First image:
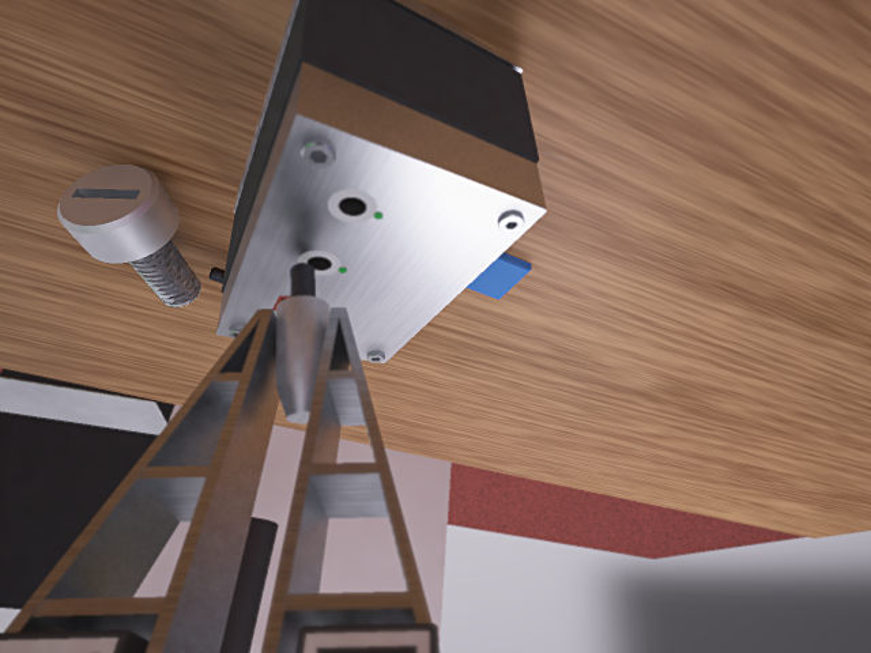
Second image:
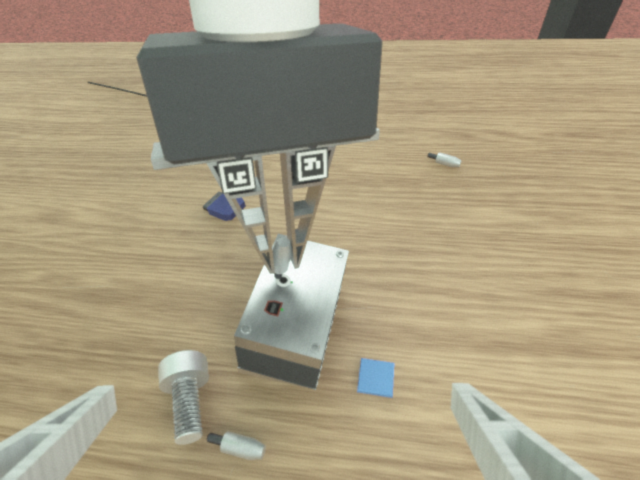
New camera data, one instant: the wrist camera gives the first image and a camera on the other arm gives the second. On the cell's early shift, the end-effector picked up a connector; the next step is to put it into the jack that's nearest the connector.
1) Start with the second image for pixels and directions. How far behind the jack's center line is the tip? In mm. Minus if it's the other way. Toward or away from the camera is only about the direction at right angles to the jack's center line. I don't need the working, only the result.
1.2
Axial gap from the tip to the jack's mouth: 2.4 mm
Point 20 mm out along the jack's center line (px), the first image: (314, 339)
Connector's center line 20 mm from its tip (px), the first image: (304, 346)
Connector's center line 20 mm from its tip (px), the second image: (281, 258)
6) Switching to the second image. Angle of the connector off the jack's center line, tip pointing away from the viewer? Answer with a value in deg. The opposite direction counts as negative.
1
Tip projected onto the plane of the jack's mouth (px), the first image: (303, 259)
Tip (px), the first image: (302, 267)
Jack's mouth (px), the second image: (283, 280)
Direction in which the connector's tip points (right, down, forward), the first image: [-0.14, -0.89, 0.44]
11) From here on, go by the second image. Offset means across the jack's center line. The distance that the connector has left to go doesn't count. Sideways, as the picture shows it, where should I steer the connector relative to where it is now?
Further right
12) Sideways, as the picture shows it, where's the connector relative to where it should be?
Too far left
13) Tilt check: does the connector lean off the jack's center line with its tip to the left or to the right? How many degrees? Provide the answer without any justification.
5 degrees left
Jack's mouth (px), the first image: (319, 263)
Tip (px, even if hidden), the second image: (277, 276)
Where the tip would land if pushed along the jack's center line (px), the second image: (277, 278)
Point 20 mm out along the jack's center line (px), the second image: (284, 261)
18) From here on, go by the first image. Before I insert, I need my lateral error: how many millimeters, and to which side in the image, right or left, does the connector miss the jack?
3.7 mm, left
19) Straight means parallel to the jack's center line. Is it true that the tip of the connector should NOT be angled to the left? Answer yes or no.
yes
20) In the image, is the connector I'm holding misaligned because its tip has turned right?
No
